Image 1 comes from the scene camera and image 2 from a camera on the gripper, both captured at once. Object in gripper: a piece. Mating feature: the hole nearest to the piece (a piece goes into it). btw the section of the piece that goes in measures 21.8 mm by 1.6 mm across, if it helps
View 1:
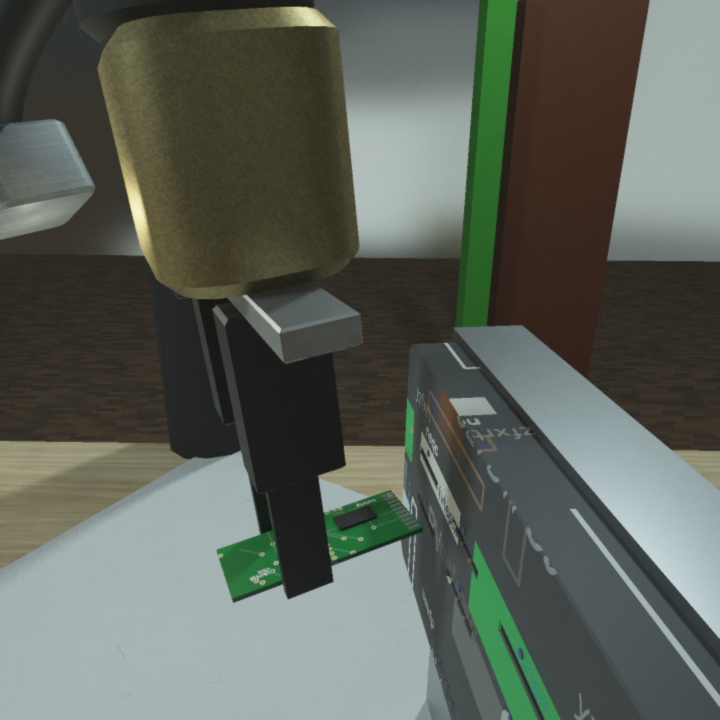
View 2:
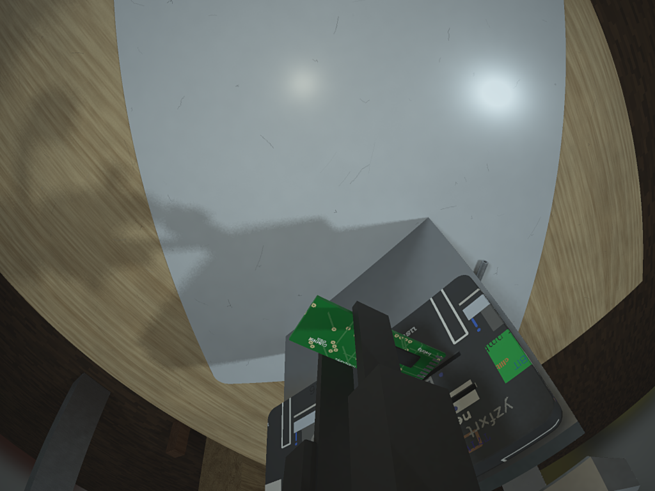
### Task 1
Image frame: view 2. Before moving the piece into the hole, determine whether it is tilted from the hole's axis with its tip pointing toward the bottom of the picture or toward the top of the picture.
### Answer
Up

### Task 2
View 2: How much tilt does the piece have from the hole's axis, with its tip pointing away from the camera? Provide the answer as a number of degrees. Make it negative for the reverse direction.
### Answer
-13

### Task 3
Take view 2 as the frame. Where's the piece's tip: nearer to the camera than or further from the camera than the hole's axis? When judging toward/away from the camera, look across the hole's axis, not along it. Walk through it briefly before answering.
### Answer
View 2: tip at (429, 371), hole at (438, 367)
View 1: tip at (406, 509), hole at (425, 514)
Let g be the gap along the axis, d the offset away from view 2's camera, and s the offset downward in view 2
s ≈ 3.7 mm
In view 2 it looks 2.0 mm out along the axis: 0.63 g + 0.77 d - 0.02 s = 2.0
In view 1 it looks 5.7 mm out along the axis: 0.98 g + 0.05 d - 0.21 s = 5.7
Solving: g = 6.8 mm, d = -2.8 mm
Answer: Nearer

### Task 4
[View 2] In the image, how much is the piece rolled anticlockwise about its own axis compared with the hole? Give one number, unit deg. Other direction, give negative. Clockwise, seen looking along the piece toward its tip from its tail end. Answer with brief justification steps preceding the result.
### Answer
Across its tip, its midline runs from (413, 387) to (445, 354)
Matched to the hole, that would run from (413, 387) to (445, 354)
So it's rolled about 0°
Answer: 0

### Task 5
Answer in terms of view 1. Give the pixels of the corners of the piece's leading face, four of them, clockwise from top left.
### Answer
(390, 489), (423, 527), (423, 531), (391, 493)

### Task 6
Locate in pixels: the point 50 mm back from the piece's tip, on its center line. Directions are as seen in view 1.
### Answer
(251, 565)

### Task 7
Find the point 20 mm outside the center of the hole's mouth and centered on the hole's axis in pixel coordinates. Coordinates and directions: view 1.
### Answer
(363, 518)

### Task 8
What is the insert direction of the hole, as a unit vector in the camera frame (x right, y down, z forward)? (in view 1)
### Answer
[0.99, -0.04, 0.11]

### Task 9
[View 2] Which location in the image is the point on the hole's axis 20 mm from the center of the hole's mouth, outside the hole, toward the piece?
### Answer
(413, 348)

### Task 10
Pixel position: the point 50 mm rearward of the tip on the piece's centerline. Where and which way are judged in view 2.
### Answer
(321, 327)

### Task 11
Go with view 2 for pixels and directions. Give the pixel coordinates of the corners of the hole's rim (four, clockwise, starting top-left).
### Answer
(417, 379), (458, 351), (460, 354), (418, 383)

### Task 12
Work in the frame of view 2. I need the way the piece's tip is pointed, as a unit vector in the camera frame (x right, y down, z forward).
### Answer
[0.87, 0.46, 0.20]

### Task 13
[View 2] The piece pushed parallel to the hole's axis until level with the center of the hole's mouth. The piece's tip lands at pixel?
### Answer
(437, 377)

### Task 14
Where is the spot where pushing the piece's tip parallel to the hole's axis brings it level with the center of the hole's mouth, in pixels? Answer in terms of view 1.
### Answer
(427, 508)
